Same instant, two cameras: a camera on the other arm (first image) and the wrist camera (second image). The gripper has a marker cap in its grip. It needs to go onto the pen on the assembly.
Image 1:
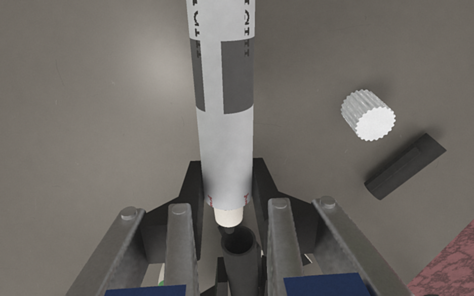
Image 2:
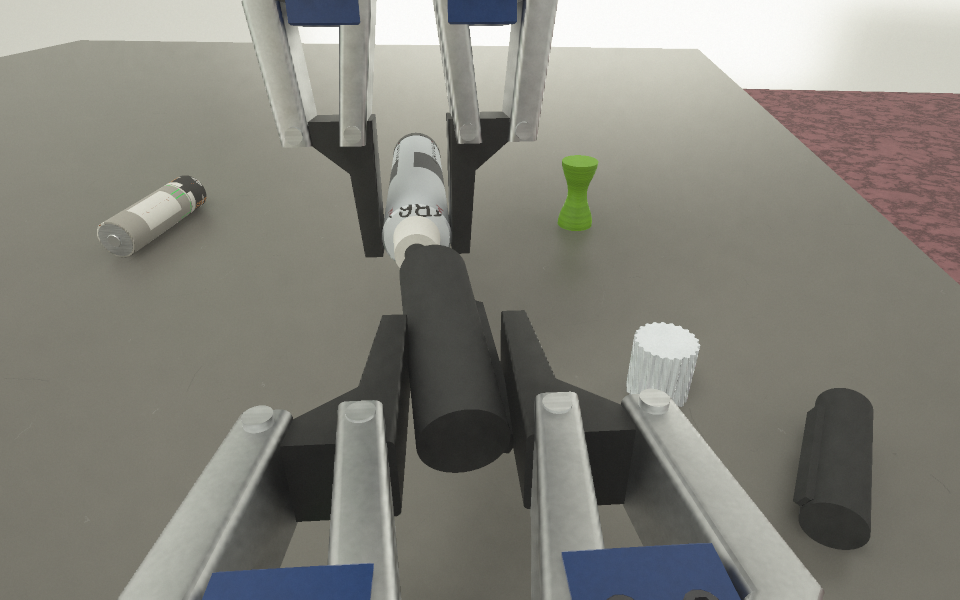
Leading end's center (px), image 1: (238, 240)
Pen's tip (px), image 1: (229, 230)
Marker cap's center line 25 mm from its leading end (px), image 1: (241, 267)
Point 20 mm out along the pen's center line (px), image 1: (230, 259)
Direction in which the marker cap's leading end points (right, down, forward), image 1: [-0.07, -0.77, -0.63]
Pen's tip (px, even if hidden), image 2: (417, 267)
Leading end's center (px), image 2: (433, 272)
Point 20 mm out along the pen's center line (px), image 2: (417, 304)
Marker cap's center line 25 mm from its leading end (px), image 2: (444, 337)
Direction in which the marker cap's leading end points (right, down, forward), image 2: [-0.17, -0.59, 0.79]
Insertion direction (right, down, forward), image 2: [-0.10, -0.46, 0.88]
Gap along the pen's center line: 5.6 mm
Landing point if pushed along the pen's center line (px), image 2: (432, 263)
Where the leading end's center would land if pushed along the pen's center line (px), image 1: (238, 231)

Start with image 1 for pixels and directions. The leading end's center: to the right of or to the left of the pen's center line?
Right

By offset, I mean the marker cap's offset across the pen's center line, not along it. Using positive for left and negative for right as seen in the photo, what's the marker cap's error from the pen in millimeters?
-4.0 mm

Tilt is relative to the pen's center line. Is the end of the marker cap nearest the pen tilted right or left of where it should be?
left

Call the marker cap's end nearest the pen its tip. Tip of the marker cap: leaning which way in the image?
Left

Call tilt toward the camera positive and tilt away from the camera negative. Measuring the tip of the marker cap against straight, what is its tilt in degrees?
+9°

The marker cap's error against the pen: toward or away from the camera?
Toward

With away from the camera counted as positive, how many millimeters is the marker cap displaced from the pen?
-0.9 mm

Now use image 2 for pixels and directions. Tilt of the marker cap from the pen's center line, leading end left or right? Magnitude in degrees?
4 degrees left

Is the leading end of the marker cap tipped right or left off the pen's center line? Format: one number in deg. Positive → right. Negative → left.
-4

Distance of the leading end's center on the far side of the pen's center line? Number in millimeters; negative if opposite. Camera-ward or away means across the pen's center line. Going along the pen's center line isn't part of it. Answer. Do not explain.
-1.1

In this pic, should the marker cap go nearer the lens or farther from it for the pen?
Farther
